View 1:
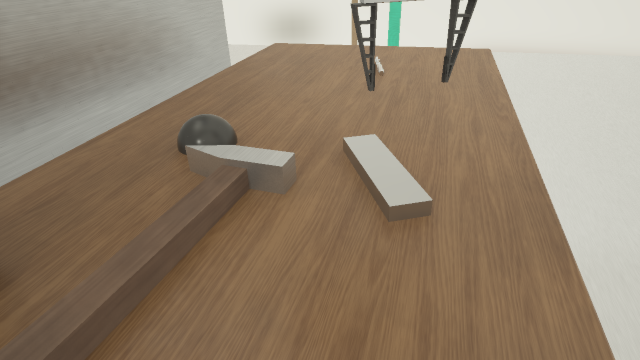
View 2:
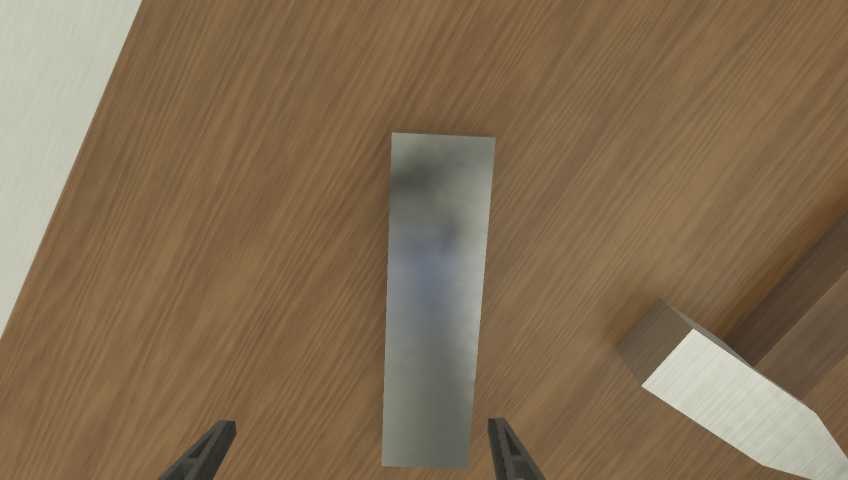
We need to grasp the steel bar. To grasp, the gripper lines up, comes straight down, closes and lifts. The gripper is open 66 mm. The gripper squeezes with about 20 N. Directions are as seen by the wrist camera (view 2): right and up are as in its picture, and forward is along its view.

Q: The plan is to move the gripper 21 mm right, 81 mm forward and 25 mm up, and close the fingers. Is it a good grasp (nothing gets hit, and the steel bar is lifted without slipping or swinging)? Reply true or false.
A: true

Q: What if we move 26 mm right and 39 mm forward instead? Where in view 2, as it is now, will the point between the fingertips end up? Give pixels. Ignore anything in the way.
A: (454, 385)

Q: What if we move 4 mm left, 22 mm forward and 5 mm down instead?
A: (357, 418)

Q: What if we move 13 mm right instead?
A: (410, 425)

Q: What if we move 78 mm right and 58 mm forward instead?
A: (591, 372)

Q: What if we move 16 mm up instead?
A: (361, 365)

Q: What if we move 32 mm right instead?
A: (482, 425)
